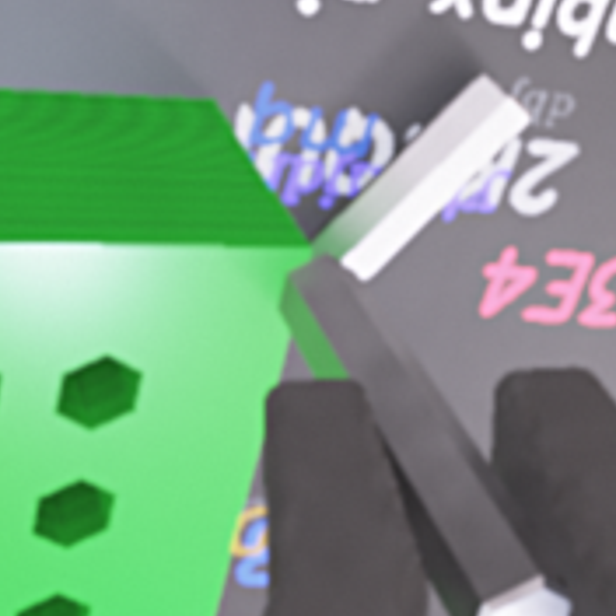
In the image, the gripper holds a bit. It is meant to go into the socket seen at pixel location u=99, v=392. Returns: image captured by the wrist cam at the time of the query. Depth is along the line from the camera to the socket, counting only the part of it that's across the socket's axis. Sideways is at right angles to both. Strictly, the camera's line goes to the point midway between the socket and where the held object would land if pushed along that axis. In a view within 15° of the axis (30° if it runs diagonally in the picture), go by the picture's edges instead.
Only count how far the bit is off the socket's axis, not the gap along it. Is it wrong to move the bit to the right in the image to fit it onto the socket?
Yes
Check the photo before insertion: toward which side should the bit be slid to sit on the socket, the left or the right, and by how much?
The left, 22.8 mm
